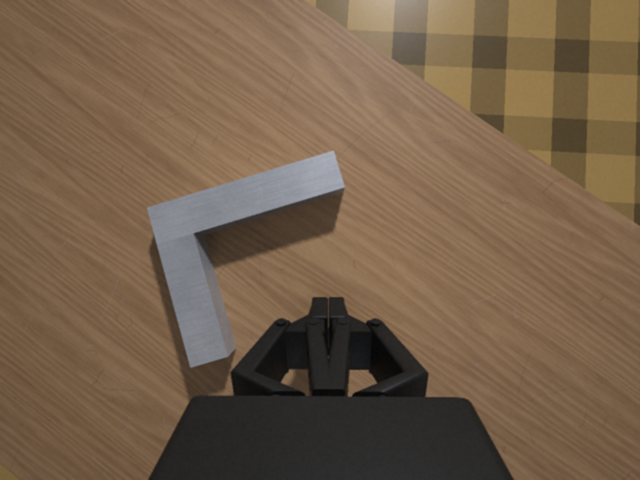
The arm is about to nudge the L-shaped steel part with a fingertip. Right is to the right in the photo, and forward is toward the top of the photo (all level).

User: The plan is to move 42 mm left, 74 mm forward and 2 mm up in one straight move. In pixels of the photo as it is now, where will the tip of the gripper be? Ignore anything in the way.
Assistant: (253, 184)

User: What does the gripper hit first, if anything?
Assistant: The L-shaped steel part
